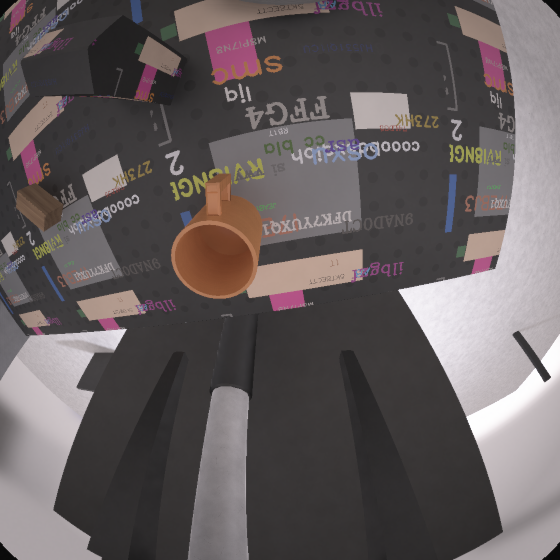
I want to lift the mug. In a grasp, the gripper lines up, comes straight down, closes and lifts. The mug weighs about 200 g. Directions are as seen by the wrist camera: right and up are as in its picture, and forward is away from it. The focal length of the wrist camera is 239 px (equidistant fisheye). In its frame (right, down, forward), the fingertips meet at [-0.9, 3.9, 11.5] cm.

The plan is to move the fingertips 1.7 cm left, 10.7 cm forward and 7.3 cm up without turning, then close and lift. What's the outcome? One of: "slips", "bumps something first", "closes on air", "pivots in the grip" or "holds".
holds

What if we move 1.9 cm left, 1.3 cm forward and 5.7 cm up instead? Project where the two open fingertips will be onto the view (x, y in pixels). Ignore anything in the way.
[164, 250] and [302, 244]

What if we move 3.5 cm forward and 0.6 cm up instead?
[205, 331] and [327, 330]
